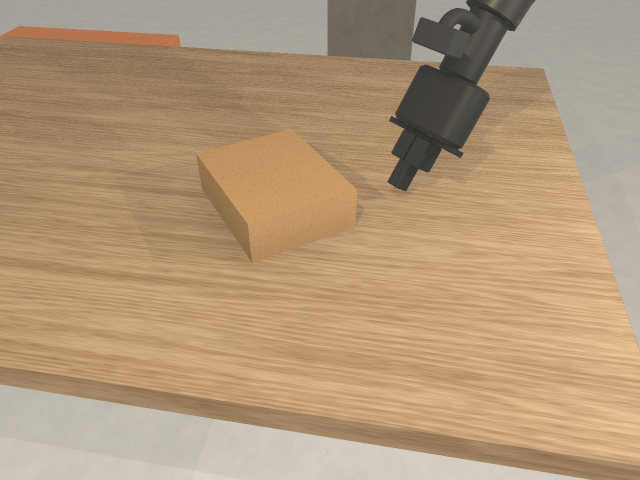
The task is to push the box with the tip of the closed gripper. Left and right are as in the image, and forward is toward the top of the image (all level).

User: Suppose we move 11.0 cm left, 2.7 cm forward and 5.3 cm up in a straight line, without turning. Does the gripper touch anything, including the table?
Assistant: No.
